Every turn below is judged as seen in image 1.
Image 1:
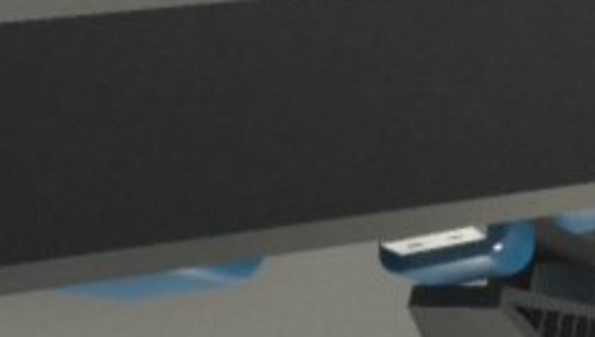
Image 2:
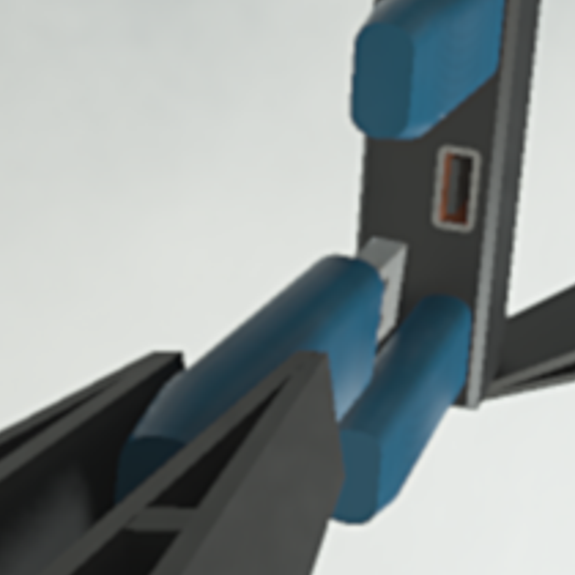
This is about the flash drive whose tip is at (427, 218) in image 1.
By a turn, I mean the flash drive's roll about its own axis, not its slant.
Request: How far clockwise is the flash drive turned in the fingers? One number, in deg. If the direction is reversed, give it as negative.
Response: -13
